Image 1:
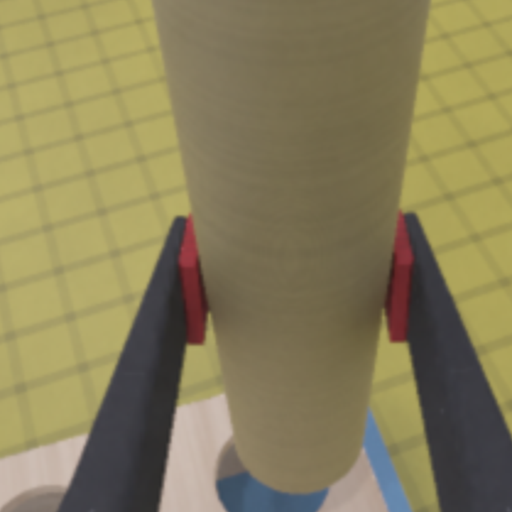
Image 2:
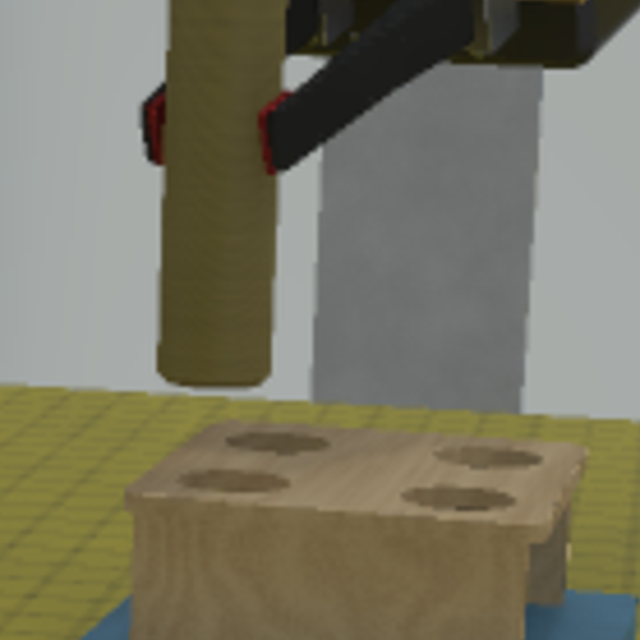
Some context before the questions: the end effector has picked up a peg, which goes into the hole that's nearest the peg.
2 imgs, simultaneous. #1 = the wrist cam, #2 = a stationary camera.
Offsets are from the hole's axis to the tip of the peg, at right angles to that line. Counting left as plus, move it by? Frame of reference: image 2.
-5.5 mm
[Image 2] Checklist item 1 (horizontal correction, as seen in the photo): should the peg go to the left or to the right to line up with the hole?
Right
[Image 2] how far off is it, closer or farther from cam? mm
farther, 2.9 mm
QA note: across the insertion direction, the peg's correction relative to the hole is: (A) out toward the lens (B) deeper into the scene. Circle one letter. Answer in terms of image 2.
A
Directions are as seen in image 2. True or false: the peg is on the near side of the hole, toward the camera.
False
